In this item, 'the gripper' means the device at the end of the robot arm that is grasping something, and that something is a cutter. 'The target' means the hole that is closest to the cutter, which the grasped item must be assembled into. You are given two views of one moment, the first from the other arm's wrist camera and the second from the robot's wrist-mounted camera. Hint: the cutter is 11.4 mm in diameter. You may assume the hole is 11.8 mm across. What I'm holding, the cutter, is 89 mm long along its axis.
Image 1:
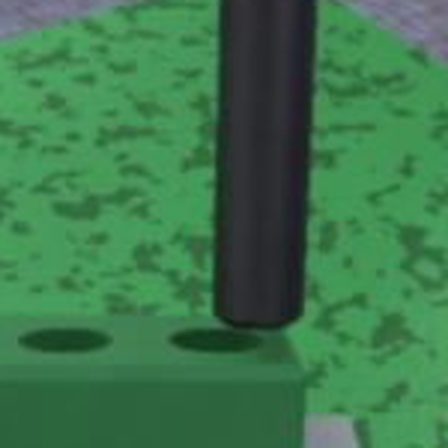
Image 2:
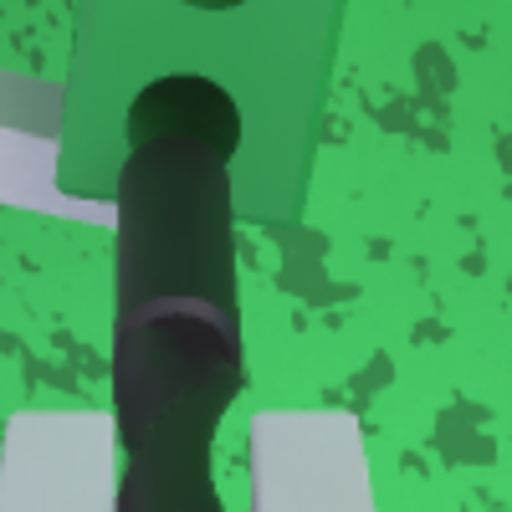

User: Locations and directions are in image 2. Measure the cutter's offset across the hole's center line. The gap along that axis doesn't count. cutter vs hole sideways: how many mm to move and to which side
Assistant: 1.0 mm, right

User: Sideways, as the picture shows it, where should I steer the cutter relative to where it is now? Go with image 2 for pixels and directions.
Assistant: Further right

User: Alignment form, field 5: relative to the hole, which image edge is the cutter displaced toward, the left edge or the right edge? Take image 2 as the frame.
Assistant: Left edge

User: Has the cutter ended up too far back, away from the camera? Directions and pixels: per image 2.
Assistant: Yes

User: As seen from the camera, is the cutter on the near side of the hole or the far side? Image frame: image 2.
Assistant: far

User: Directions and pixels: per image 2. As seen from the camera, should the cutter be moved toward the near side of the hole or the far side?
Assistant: near
